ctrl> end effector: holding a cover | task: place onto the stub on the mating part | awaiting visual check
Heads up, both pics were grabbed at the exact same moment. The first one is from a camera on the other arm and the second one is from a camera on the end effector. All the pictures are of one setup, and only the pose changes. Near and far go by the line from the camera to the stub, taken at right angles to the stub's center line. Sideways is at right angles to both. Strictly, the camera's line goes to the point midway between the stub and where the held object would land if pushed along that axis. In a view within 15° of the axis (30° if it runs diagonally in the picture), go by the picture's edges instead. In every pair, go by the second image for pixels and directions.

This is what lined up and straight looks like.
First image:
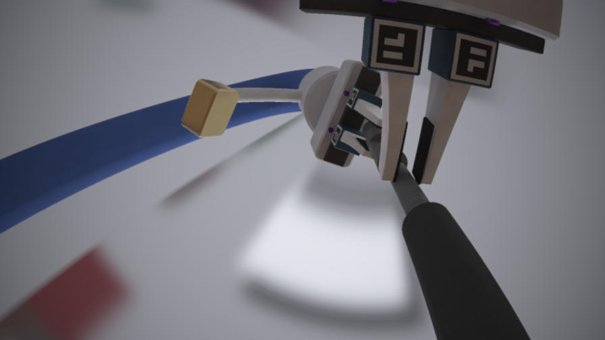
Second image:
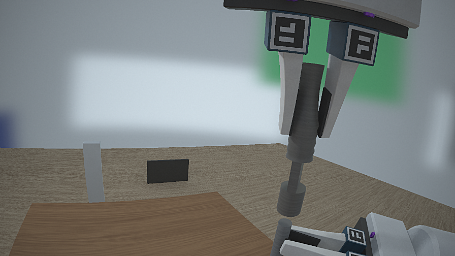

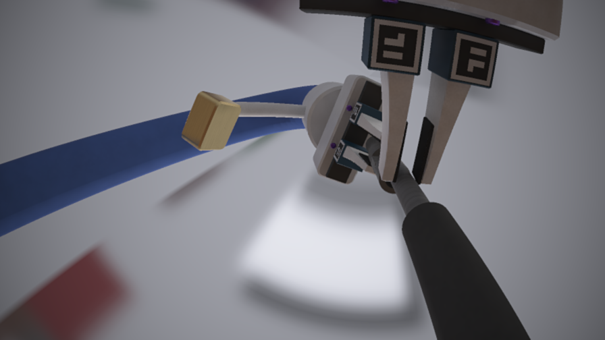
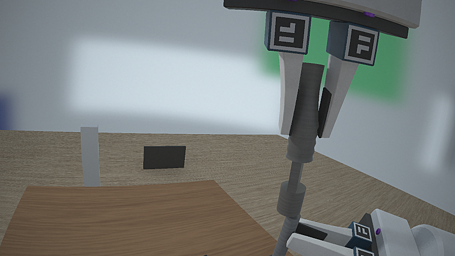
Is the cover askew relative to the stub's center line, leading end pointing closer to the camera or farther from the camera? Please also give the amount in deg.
Closer, 1°

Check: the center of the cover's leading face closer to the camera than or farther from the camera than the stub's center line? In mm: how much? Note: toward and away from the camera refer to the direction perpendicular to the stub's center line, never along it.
Farther, 0.2 mm
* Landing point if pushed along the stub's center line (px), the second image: [287, 212]

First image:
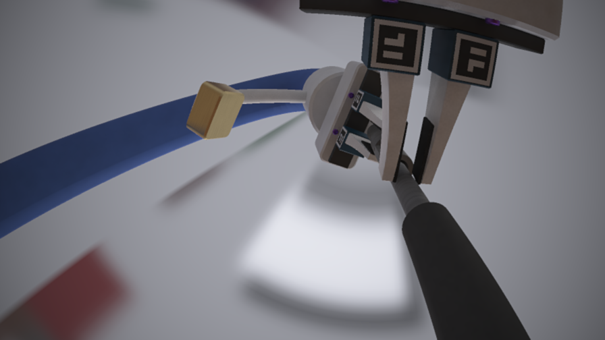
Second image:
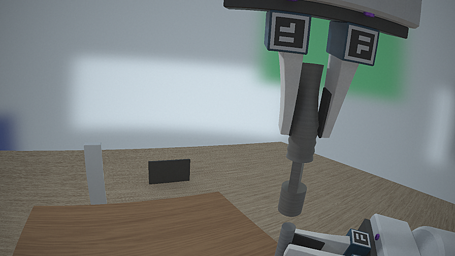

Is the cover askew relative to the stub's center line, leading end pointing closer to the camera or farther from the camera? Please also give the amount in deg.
0°

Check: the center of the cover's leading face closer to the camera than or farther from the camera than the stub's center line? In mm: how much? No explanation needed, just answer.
Farther, 3.7 mm
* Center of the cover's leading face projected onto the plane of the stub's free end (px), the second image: [286, 222]

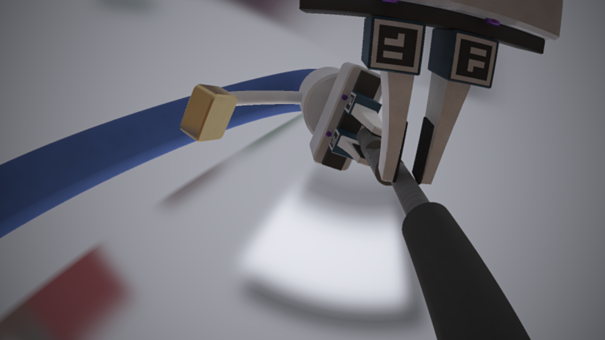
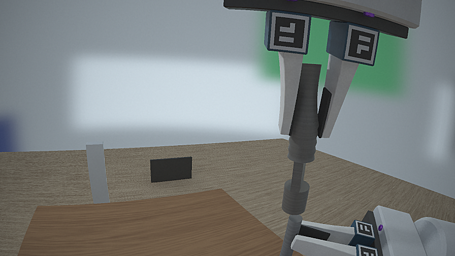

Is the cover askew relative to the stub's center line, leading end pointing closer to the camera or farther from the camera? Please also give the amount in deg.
Farther, 2°
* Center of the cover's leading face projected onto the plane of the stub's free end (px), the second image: [291, 218]

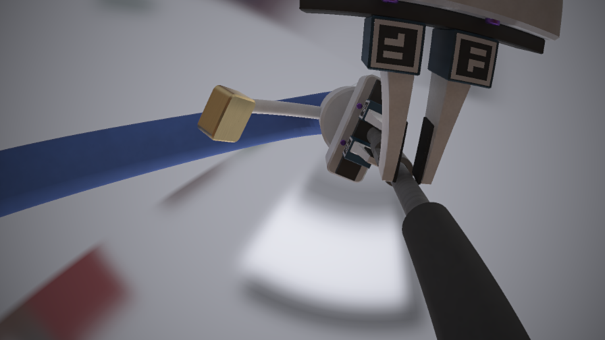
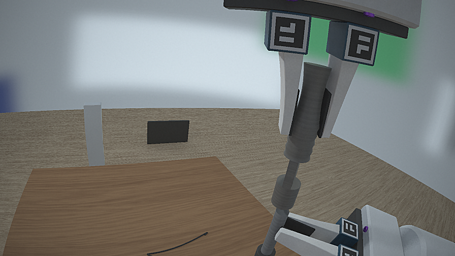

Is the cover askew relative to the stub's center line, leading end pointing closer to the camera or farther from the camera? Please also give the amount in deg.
Closer, 1°

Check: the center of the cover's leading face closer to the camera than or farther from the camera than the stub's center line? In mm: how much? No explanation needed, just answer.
Farther, 2.2 mm
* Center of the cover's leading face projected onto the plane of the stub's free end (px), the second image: [280, 207]

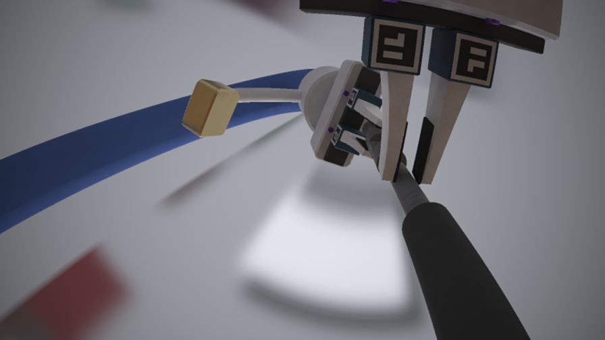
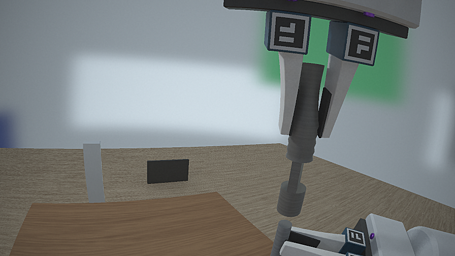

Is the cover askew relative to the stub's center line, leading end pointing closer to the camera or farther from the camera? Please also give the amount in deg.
0°

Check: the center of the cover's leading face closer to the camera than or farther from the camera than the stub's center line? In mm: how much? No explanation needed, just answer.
Closer, 0.1 mm
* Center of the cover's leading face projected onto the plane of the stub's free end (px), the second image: [285, 224]
